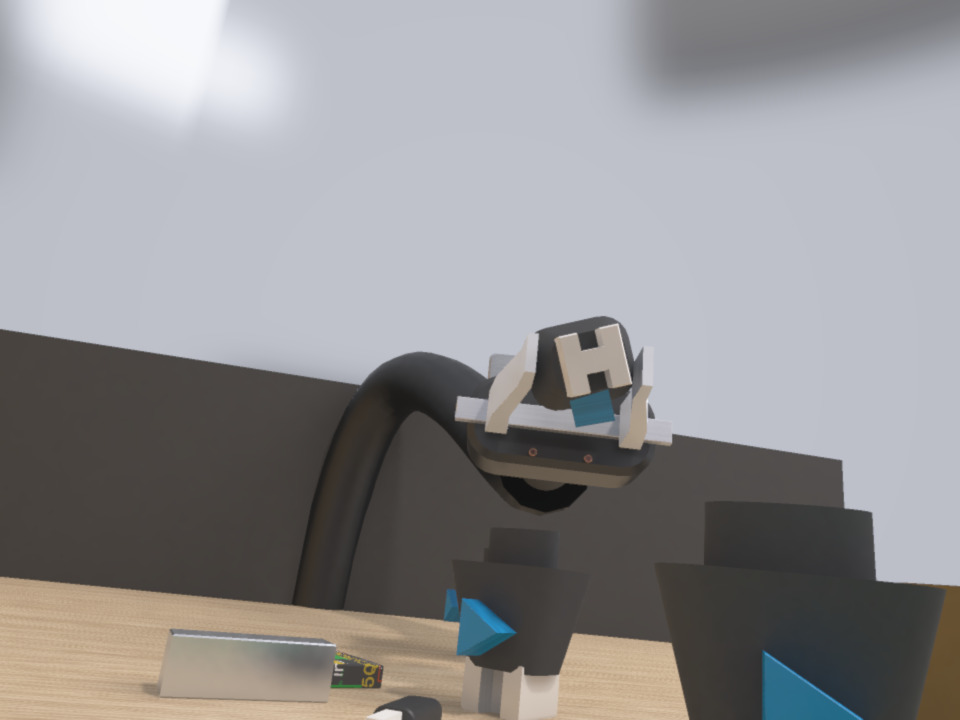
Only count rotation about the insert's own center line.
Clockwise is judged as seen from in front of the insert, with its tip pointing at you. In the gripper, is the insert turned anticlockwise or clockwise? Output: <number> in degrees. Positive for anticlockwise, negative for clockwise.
+19

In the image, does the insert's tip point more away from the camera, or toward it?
toward
